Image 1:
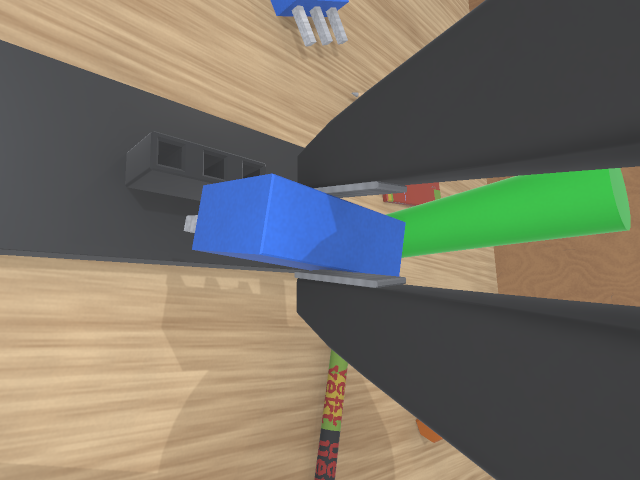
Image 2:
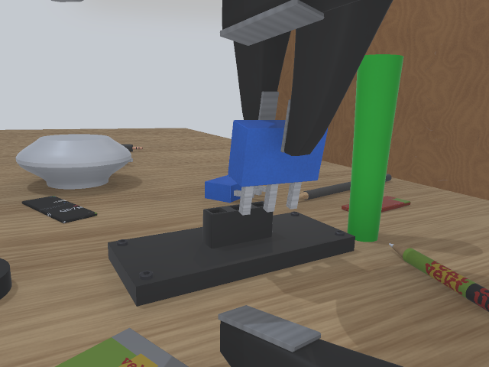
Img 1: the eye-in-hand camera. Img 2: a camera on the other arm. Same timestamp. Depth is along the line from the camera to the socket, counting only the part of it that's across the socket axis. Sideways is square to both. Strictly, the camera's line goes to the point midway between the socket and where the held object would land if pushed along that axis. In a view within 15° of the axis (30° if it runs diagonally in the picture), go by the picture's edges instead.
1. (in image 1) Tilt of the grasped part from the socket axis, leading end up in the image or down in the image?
up
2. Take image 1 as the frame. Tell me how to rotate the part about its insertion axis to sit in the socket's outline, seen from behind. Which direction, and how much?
Counterclockwise, 4 degrees
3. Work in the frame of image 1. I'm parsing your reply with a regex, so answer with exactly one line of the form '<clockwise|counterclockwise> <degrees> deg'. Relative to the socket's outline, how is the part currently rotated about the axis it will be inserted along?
clockwise 4 deg
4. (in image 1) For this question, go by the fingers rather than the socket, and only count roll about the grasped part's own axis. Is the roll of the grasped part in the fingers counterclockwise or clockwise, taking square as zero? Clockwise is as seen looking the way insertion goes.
clockwise
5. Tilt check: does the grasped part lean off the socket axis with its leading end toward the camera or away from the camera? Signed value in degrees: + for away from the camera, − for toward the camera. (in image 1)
6
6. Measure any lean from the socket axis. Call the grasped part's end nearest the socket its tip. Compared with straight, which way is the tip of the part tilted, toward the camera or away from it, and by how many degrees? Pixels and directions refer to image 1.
Away from the camera, 6°
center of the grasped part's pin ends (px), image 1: (235, 234)
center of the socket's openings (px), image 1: (215, 165)
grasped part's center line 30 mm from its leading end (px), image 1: (314, 235)
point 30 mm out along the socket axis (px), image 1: (289, 124)
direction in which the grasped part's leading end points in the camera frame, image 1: [-0.69, -0.02, 0.73]
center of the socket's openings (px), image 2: (239, 207)
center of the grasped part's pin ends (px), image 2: (268, 209)
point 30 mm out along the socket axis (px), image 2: (240, 144)
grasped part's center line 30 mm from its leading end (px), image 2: (278, 144)
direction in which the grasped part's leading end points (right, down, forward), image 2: [-0.11, 0.92, 0.37]
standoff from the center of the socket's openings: 3.2 mm
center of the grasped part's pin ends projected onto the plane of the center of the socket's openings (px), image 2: (268, 216)
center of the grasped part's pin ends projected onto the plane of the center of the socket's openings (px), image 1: (228, 236)
